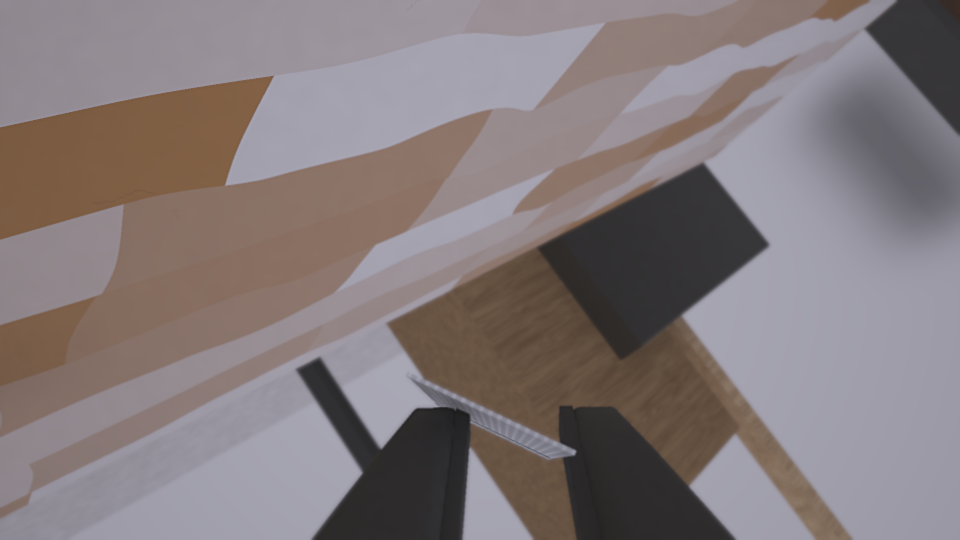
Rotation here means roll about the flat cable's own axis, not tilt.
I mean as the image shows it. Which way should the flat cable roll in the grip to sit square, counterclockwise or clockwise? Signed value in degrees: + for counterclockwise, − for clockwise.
+25
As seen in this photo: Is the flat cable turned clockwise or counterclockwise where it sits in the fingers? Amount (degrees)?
clockwise, 25 deg
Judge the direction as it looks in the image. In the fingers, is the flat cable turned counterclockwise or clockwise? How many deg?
clockwise, 25 deg
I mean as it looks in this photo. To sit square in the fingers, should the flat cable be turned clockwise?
no
